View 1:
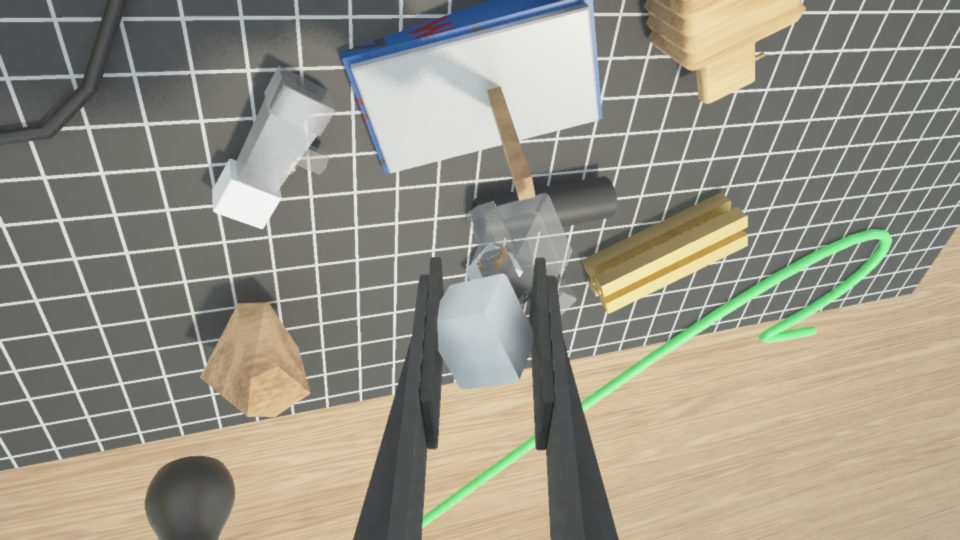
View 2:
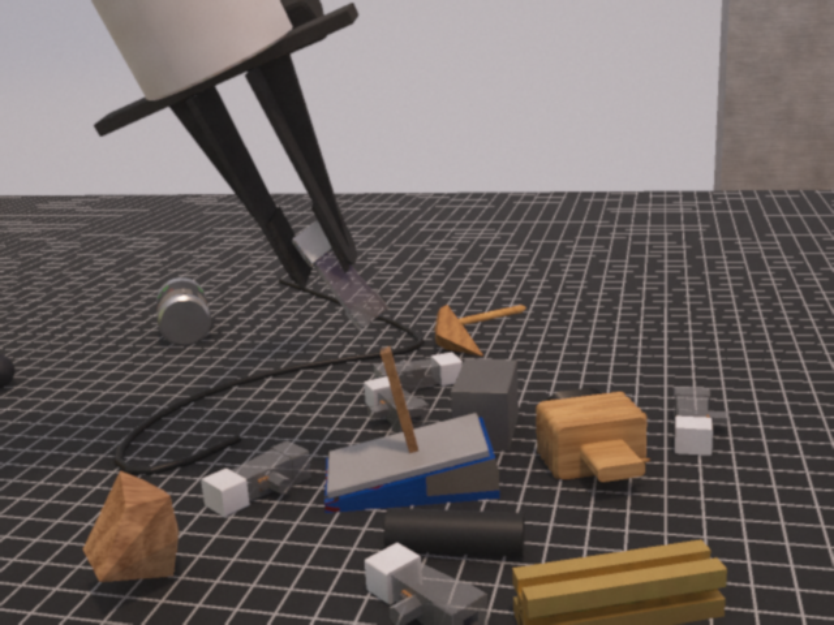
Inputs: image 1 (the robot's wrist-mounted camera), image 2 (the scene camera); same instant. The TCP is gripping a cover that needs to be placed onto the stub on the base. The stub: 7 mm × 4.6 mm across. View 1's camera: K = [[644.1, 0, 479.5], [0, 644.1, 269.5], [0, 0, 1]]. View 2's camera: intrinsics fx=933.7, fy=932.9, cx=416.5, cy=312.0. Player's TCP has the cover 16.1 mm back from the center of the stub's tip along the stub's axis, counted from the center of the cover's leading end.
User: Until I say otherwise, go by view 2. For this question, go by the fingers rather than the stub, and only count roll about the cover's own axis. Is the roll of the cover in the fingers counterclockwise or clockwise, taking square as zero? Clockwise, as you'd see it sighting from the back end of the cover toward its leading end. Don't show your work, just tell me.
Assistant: Counterclockwise

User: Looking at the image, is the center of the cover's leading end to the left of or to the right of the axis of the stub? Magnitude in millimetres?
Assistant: Left, 1.2 mm

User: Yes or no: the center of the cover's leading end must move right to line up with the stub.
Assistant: Yes

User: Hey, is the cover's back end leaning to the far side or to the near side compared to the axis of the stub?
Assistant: Far side

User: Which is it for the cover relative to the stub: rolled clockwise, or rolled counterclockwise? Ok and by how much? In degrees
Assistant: Counterclockwise, 15°

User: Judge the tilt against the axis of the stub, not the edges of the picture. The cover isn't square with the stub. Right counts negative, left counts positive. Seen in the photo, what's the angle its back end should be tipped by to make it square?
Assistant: -22°

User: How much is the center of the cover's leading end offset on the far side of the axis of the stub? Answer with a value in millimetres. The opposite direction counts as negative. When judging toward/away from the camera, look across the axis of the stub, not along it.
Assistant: -0.8

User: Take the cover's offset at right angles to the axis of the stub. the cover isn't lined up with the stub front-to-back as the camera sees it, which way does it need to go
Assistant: back, away from the camera
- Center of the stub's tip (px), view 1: (525, 189)
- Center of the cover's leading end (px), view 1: (533, 229)
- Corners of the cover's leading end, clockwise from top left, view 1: (493, 206), (547, 191), (573, 251), (520, 264)
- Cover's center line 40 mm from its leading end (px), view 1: (487, 322)
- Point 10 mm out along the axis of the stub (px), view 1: (532, 211)
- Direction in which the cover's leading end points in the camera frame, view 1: [0.31, -0.54, 0.79]
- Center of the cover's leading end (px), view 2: (373, 319)
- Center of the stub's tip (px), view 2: (385, 350)
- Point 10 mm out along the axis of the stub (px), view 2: (379, 330)
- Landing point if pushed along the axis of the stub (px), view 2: (382, 351)
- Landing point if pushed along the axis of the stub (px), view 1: (521, 192)

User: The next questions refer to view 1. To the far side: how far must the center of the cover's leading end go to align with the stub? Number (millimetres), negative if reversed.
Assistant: -0.7
